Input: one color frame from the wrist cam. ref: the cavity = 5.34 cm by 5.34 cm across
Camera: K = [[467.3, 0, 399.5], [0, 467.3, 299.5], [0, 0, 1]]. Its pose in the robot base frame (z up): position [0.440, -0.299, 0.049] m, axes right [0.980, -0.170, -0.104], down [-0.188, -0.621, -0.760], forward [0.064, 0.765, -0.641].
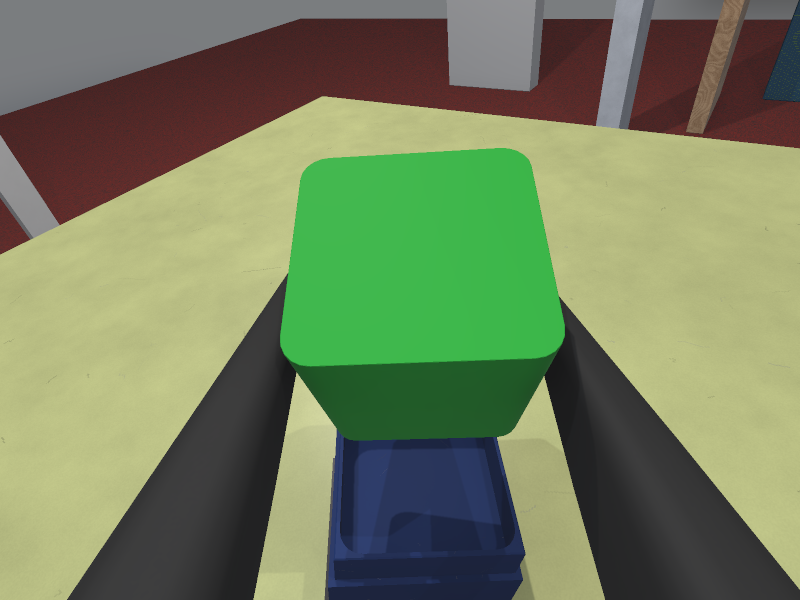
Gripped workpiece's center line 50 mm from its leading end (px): (417, 259)
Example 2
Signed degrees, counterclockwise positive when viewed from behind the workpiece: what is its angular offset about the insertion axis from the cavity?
-2.6
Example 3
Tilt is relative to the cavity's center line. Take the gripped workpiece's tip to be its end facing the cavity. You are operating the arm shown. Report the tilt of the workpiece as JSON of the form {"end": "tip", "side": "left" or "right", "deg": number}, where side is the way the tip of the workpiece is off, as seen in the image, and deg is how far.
{"end": "tip", "side": "right", "deg": 3.8}
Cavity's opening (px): (422, 467)
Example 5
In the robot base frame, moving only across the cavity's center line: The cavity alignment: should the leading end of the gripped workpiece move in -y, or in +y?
-y
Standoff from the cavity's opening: 39 mm
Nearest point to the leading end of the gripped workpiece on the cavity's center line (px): (435, 392)
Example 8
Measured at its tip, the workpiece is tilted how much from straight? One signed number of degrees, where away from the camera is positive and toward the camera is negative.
+21.5°
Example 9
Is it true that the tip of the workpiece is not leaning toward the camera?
Yes
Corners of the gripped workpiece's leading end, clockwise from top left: (343, 284), (498, 277), (520, 436), (334, 441)
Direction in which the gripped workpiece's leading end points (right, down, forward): [0.07, 0.50, 0.87]
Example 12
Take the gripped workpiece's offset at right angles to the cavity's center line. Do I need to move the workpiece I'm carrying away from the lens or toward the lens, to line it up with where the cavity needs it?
I need to move it toward the lens.
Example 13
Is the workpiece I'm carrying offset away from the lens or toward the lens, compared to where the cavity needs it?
It's offset away from the lens.
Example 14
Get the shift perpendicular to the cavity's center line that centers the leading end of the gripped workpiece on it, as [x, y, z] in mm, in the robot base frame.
[0.2, -15.5, -0.3]
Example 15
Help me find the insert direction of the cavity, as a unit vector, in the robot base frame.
[-0.17, 0.02, -0.99]
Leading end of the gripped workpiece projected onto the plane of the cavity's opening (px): (413, 428)
